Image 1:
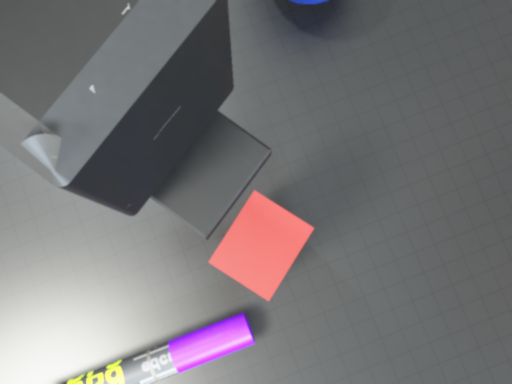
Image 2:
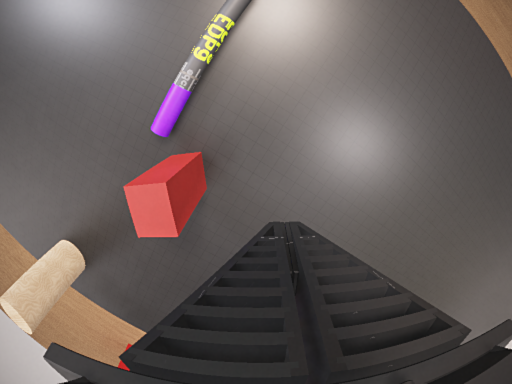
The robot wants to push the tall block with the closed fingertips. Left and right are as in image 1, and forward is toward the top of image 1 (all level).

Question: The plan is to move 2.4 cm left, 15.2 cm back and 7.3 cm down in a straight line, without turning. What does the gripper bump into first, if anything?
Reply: Nothing
